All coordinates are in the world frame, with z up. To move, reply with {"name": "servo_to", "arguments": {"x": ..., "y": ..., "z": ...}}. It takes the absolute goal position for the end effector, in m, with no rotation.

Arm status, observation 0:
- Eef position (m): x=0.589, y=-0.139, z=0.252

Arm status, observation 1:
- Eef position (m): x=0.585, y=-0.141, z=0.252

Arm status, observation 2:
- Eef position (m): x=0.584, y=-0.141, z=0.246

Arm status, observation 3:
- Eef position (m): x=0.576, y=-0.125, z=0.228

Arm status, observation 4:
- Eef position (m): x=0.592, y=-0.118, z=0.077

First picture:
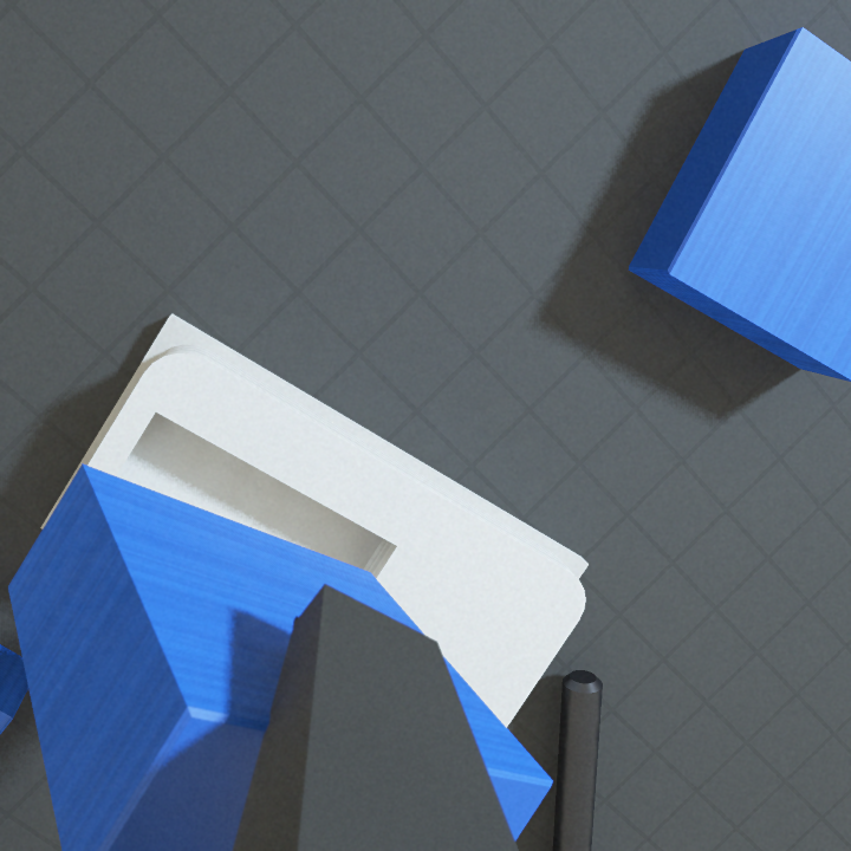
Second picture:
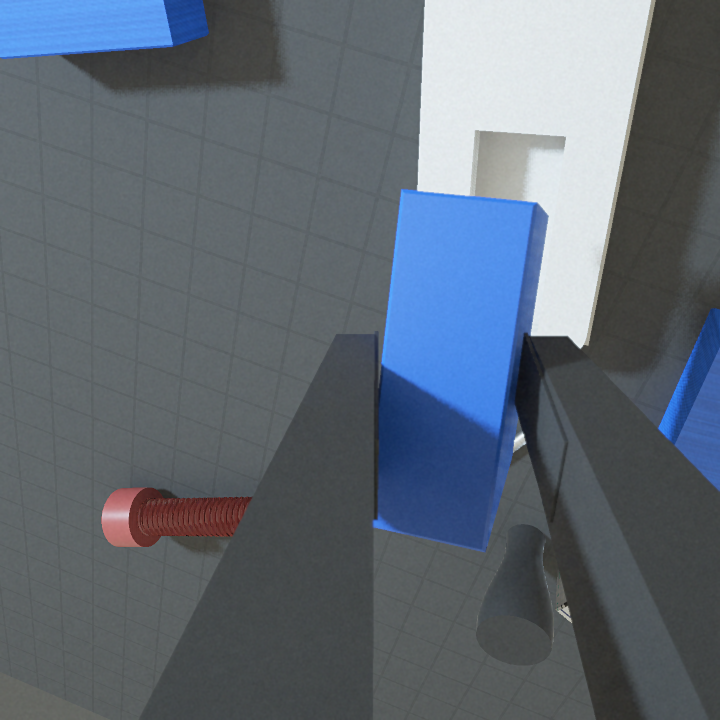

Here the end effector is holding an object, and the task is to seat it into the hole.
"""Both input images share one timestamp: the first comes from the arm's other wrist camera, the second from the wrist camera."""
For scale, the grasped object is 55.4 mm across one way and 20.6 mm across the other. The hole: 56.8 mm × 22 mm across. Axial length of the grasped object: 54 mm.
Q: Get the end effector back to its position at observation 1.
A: {"name": "servo_to", "arguments": {"x": 0.585, "y": -0.141, "z": 0.252}}

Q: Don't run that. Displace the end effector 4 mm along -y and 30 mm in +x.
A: {"name": "servo_to", "arguments": {"x": 0.622, "y": -0.122, "z": 0.077}}
